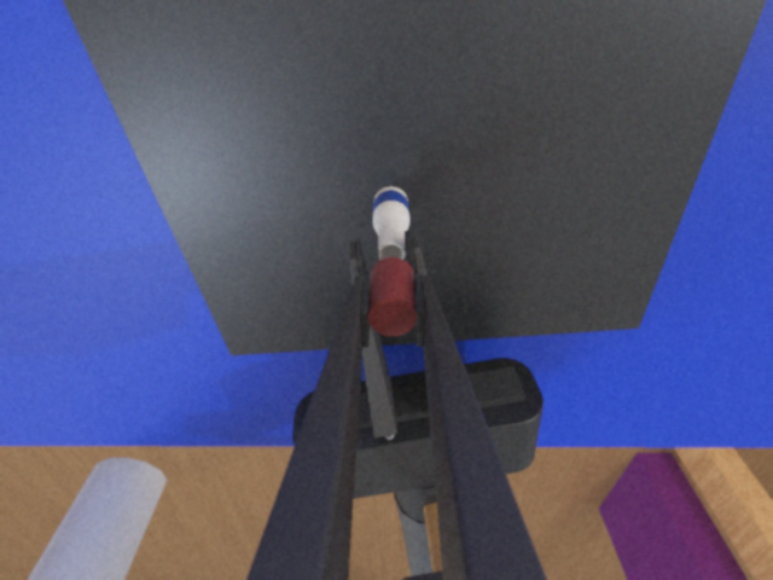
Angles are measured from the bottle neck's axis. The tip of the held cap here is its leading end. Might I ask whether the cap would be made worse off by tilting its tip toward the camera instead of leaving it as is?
No

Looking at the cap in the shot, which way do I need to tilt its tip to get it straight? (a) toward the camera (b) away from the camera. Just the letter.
a
